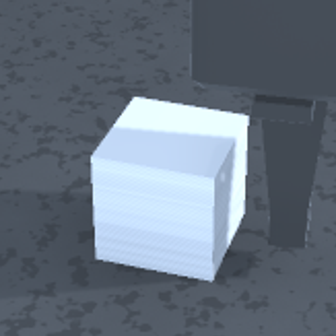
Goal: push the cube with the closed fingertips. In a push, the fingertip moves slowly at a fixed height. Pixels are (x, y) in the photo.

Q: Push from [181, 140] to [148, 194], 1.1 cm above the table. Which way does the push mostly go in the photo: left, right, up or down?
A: down

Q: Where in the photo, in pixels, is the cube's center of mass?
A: [172, 186]

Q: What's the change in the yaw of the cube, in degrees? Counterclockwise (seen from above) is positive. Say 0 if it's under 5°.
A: 20
